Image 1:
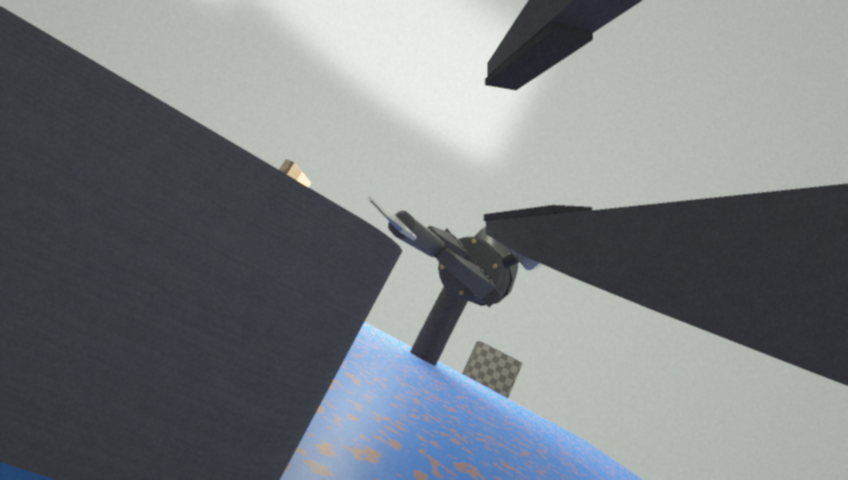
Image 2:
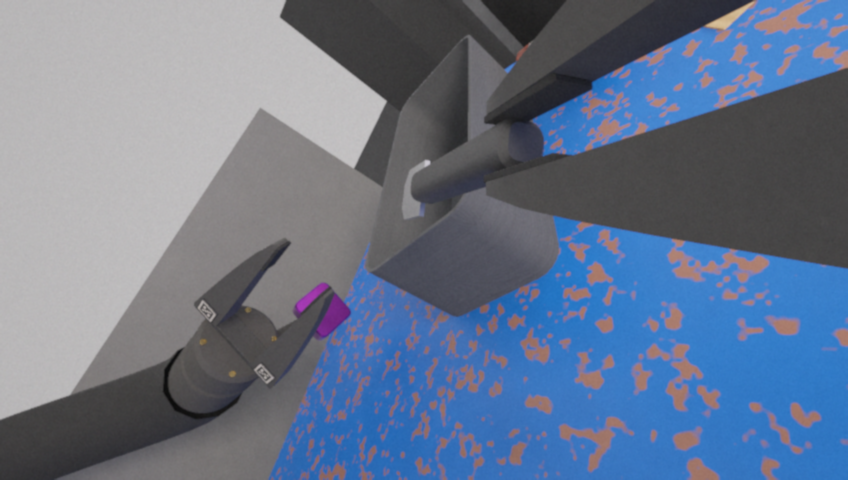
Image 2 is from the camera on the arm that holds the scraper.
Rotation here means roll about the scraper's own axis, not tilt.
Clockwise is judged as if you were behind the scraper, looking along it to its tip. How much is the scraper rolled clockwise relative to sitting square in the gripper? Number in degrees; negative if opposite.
7
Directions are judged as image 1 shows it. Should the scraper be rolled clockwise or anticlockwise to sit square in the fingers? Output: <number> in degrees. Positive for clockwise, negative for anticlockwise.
7
